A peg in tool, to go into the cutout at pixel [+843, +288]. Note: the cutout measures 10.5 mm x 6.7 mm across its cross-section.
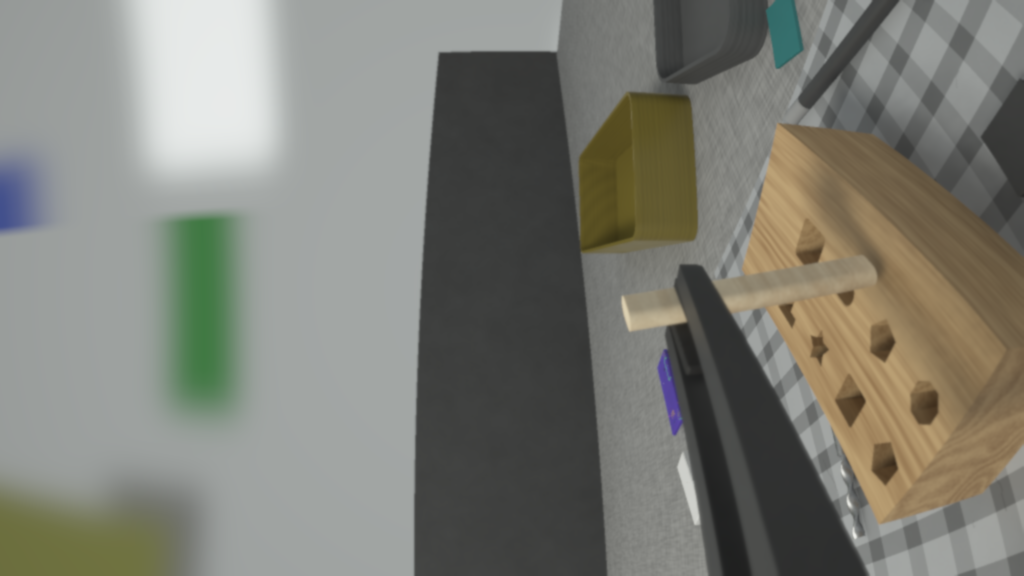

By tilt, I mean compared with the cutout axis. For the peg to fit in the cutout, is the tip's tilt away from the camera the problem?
No

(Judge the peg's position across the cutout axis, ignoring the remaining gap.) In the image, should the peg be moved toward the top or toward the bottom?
Bottom

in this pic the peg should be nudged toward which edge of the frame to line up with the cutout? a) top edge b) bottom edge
b

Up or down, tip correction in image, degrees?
Down 8°

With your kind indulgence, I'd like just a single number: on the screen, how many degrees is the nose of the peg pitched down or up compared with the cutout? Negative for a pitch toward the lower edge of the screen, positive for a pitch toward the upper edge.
+8°

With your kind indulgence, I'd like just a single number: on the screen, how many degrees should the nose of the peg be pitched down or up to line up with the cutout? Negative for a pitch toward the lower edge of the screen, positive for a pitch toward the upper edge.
-8°

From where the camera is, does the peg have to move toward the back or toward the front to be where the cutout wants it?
back
